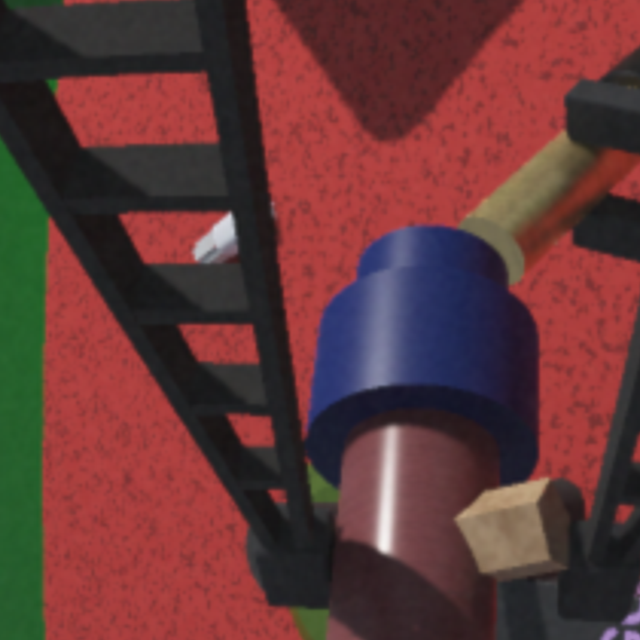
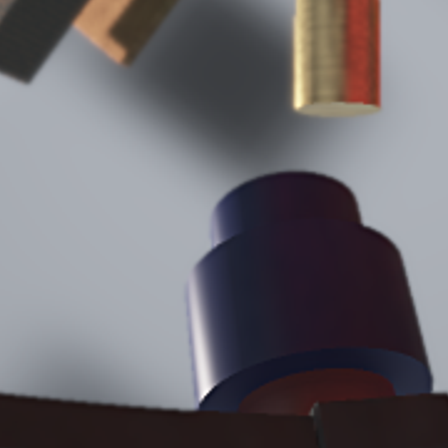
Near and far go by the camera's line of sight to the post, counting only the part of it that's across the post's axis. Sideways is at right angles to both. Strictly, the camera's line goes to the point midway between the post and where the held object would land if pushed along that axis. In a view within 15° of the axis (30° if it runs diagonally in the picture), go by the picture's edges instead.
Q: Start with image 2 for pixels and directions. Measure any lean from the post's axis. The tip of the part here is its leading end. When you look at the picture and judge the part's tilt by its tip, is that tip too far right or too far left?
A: The tip is too far left.
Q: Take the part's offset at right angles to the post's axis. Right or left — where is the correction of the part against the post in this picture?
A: Right
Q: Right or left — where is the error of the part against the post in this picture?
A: Left
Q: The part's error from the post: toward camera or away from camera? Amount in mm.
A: Toward camera, 2.2 mm.
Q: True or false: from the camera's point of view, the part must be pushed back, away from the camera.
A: True
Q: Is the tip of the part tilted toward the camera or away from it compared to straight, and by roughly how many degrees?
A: Away from the camera, 33°
